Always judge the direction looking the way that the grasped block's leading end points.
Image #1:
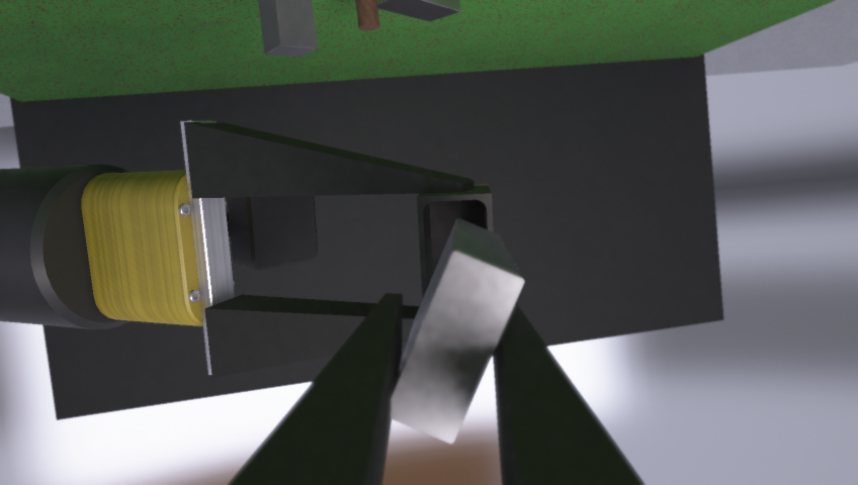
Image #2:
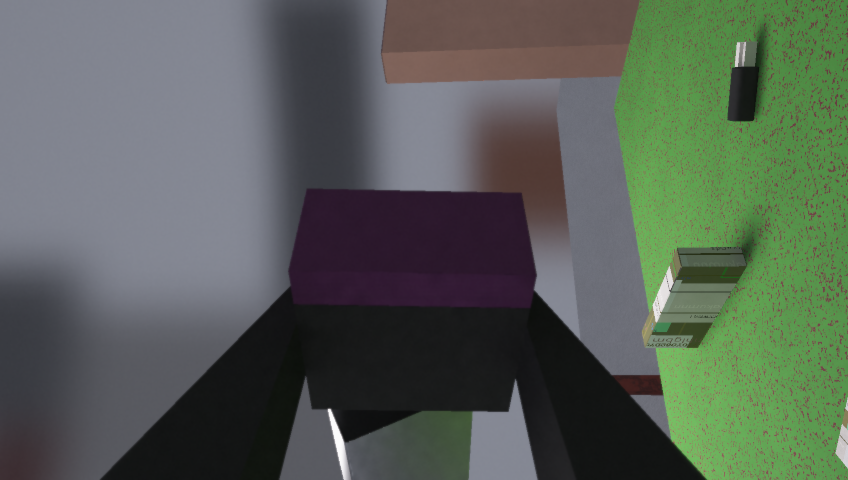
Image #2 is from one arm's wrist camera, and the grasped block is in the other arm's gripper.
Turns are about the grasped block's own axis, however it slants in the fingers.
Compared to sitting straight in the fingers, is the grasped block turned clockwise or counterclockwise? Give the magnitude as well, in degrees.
21 degrees clockwise

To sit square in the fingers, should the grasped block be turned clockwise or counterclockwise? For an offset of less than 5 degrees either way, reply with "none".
counterclockwise

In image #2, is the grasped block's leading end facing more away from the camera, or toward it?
toward
